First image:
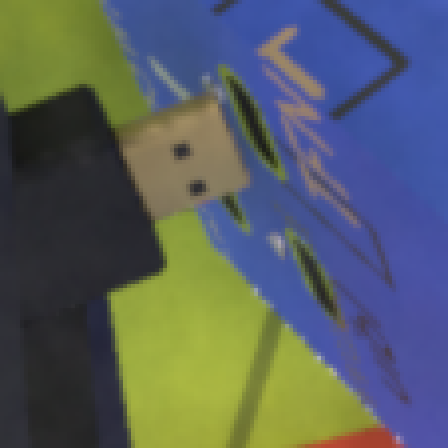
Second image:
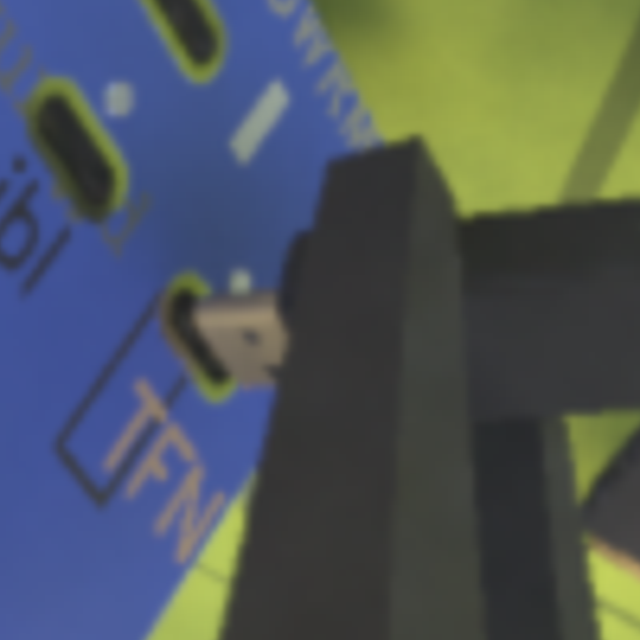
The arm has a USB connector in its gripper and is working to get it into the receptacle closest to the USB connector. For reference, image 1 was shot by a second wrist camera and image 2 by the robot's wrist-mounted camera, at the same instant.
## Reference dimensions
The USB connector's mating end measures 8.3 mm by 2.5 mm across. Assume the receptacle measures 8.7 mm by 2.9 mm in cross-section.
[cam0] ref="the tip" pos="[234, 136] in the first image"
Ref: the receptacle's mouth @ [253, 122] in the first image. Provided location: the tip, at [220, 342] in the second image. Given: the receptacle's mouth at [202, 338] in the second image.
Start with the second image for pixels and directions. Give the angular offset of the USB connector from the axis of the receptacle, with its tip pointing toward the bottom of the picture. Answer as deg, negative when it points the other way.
16
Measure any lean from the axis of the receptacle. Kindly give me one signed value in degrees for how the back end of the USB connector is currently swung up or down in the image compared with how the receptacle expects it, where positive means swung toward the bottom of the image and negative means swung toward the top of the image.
-16°
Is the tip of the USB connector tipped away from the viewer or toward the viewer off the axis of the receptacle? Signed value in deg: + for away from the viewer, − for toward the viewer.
-11
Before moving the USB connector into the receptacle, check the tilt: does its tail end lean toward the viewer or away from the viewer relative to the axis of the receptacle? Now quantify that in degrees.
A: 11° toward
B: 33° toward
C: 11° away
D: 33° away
C
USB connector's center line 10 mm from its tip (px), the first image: [87, 193]
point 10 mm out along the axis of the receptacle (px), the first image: [127, 215]
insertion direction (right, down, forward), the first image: [0.81, -0.57, 0.12]
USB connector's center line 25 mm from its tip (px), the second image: [601, 309]
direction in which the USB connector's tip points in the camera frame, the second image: [-0.92, 0.11, 0.37]
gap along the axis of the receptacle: 1.5 mm
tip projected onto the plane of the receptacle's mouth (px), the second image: [202, 338]
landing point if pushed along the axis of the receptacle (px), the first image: [253, 122]
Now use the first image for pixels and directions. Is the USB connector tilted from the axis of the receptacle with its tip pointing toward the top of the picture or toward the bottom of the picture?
down
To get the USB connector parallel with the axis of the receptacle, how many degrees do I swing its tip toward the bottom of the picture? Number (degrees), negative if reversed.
-15
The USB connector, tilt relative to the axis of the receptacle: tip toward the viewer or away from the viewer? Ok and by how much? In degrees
toward, 12°
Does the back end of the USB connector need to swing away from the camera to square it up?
No
